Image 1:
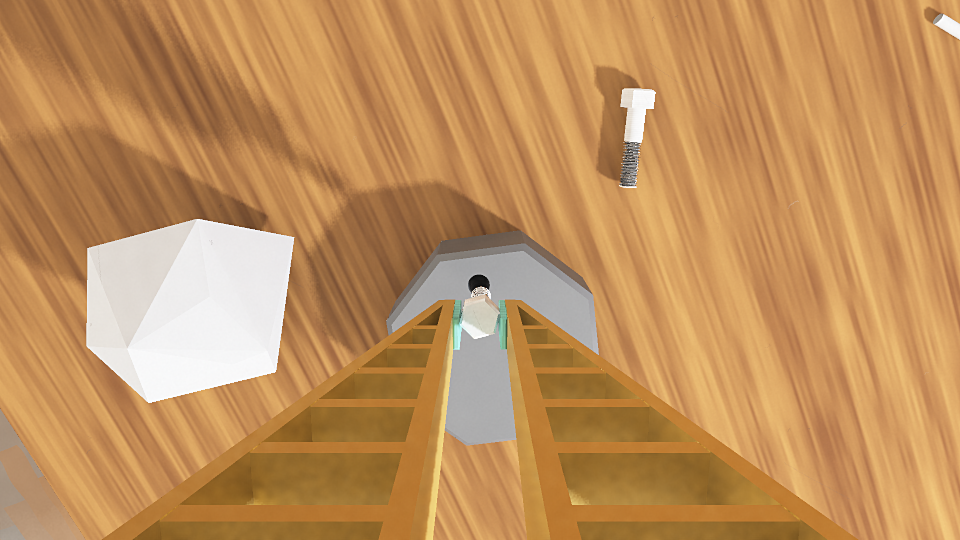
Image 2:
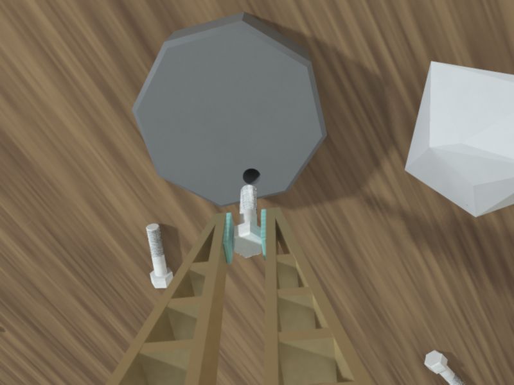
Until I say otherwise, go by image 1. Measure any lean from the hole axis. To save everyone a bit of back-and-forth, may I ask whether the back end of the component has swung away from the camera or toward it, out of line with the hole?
Toward

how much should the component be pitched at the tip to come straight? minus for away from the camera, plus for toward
+6.0°

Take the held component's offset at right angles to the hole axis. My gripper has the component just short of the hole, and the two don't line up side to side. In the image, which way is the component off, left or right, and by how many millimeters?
Right, 0.7 mm
